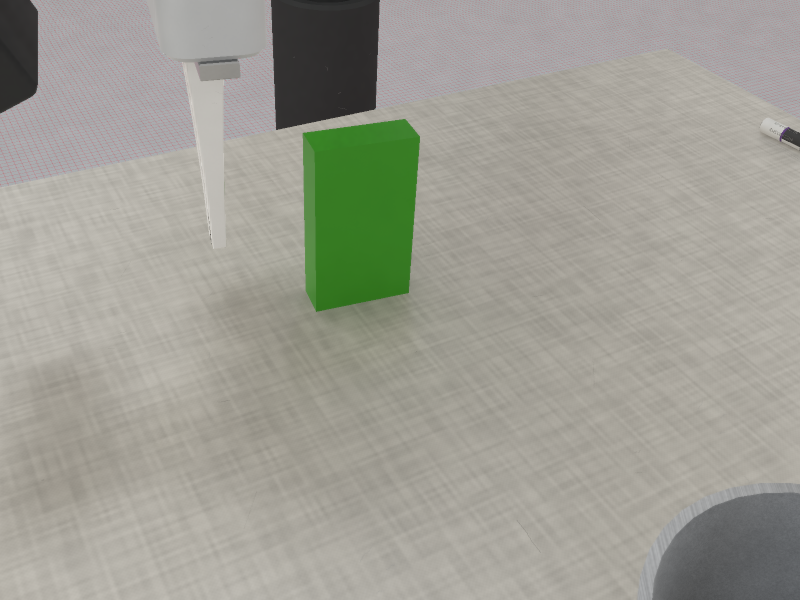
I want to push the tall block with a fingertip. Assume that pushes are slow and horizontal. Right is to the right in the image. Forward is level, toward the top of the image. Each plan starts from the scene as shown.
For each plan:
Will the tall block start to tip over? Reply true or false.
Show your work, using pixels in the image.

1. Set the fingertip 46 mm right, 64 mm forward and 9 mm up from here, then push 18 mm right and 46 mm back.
Center of mass: [359, 218]
Path: [328, 159] to [361, 211]
The push is 51 mm up, and the edge of the base is 9 mm past the center of mass.
Tipping takes table friction over about 0.2, and most tables have more.
Answer: true

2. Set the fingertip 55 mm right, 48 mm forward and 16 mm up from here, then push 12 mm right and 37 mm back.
Center of mass: [359, 218]
Path: [345, 164] to [367, 206]
The push is 58 mm up, and the edge of the base is 9 mm past the center of mass.
Tipping takes table friction over about 0.2, and most tables have more.
Answer: true
